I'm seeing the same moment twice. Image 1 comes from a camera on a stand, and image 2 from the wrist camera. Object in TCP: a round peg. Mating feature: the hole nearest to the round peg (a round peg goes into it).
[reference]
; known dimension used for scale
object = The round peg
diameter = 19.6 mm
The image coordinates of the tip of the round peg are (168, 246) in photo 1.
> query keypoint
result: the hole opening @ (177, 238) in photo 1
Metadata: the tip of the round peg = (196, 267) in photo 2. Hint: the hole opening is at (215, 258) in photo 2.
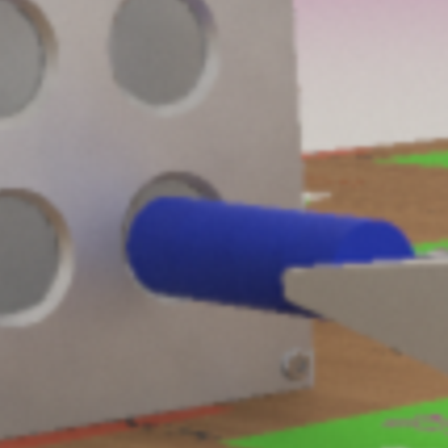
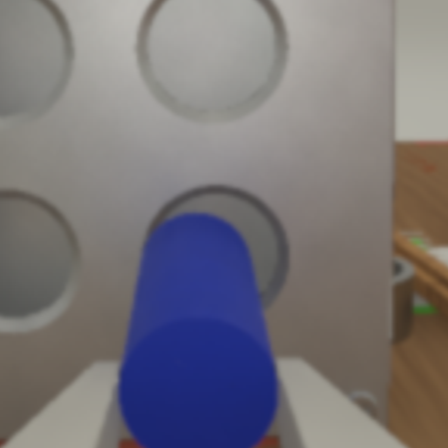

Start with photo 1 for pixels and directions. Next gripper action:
Move the round peg 2 mm up in the image and 3 mm farther from the camera. Then guide it straight in.
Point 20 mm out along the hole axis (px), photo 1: (239, 246)
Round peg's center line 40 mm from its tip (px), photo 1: (296, 263)
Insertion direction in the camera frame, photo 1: [-0.76, -0.16, 0.63]
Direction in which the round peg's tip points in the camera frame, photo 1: [-0.76, -0.16, 0.64]
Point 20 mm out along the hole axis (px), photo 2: (218, 288)
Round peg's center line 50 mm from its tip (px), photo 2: (197, 360)
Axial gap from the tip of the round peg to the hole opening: 2 mm
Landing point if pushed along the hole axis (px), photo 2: (195, 264)
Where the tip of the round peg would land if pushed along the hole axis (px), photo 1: (162, 245)
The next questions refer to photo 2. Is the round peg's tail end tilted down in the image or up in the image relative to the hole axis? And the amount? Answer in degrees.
0°
